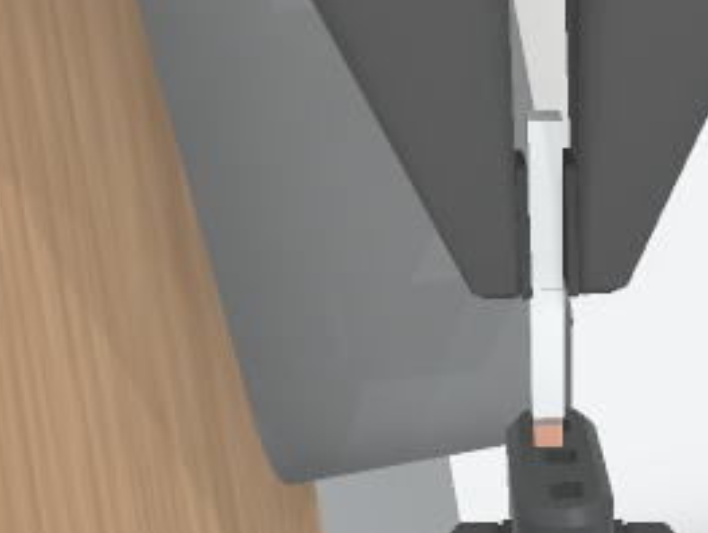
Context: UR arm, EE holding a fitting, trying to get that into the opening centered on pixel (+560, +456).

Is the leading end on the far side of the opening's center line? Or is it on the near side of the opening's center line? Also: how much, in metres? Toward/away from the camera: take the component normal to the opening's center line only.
Far side, 0.0043 m
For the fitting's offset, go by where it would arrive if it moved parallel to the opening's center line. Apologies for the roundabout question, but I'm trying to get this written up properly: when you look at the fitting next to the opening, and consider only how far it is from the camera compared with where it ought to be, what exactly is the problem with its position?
It's too far from the camera
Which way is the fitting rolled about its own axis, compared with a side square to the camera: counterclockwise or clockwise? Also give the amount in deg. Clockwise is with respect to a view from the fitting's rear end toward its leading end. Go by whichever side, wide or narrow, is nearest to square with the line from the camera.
Can't tell exactly from this view: probably between 36° clockwise and 10° counterclockwise. A closer look or another angle would help.
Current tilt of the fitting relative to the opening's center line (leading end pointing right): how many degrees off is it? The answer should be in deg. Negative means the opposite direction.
-1
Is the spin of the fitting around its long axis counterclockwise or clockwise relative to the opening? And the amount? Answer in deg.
Can't tell exactly from this view: probably between 18° clockwise and 27° counterclockwise. A closer look or another angle would help.
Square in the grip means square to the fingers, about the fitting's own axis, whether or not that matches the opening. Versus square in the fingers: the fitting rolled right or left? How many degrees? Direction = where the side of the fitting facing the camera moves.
Hard to tell from this view: probably between 29° left and 16° right. A closer look or another angle would help.
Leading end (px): (547, 441)
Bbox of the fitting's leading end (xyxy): [533, 434, 562, 447]
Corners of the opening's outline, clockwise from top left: (543, 449), (574, 448), (577, 462), (545, 464)
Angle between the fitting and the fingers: 1°
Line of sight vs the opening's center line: 63°
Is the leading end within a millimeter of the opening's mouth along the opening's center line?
Yes
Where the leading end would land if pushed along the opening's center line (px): (547, 442)
